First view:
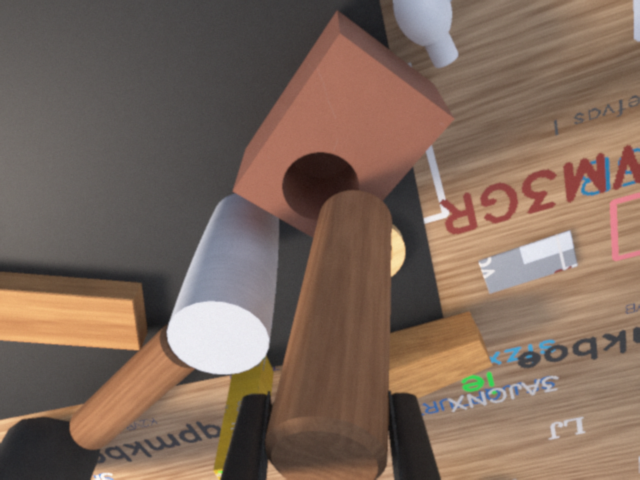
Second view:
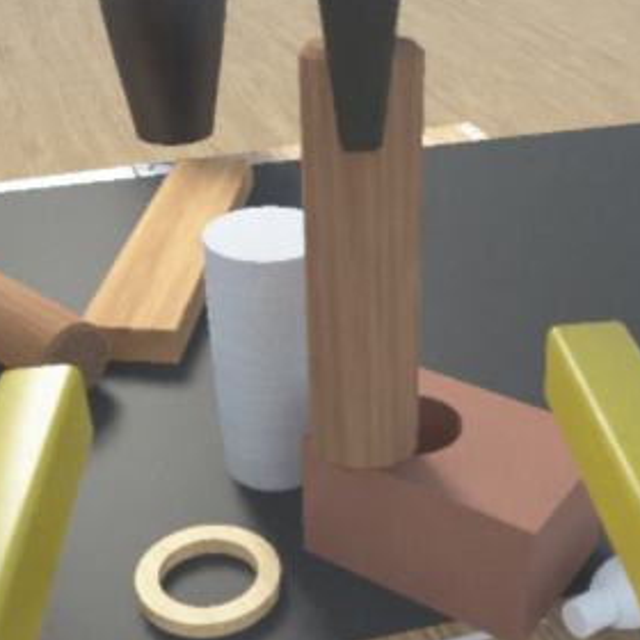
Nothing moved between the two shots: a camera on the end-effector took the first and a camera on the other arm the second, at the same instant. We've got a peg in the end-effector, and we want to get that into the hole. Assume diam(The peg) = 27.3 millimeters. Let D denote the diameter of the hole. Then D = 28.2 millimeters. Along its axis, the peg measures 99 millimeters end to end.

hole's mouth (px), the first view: (320,187)
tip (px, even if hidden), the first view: (355,219)
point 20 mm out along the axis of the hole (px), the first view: (320,216)
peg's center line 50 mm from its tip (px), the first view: (343,309)
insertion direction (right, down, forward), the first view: [0.01, -0.56, 0.83]
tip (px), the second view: (363,448)
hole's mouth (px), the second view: (409,423)
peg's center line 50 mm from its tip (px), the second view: (362,261)
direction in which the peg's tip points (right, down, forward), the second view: [0.01, 0.90, 0.44]
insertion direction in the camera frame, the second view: [0.00, 0.84, 0.54]
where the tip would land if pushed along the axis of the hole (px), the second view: (363,452)
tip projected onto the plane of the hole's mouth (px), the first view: (355,217)
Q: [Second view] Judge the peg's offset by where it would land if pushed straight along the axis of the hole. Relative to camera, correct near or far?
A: Far
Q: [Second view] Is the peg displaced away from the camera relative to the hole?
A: No
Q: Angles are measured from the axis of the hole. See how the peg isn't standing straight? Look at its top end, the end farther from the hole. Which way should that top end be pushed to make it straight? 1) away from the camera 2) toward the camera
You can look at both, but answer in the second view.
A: 2
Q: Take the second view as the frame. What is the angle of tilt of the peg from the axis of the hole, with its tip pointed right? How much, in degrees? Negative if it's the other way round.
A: 1.0
